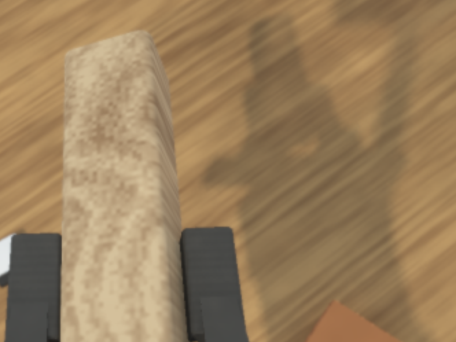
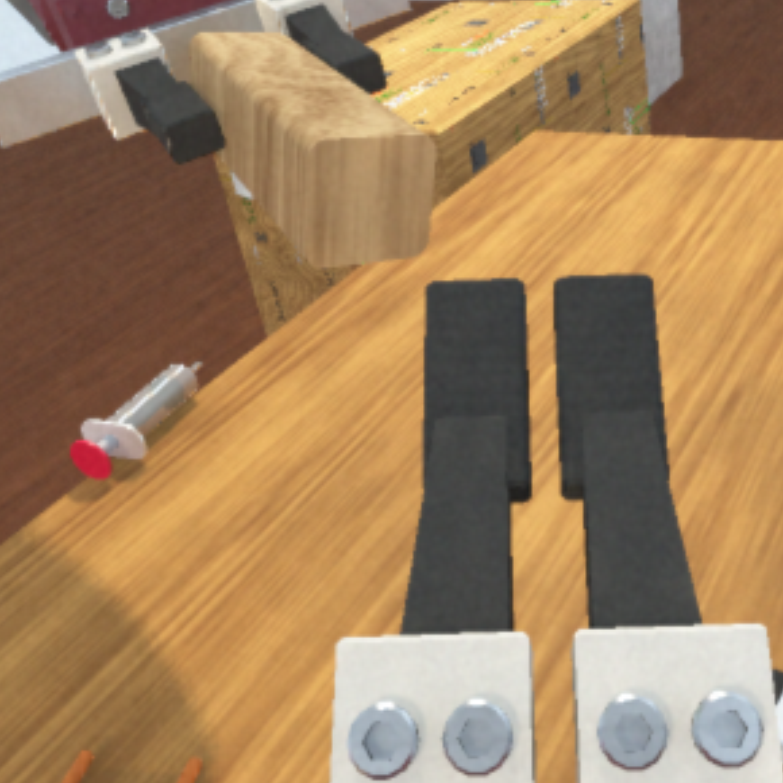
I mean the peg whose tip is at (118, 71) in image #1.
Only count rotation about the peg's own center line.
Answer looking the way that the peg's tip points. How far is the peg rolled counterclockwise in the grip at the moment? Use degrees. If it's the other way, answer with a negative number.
18.3

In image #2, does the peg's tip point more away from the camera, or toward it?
toward

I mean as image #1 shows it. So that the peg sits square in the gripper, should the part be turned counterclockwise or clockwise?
clockwise

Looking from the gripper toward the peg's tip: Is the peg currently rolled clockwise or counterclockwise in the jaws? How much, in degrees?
counterclockwise, 18.3 degrees
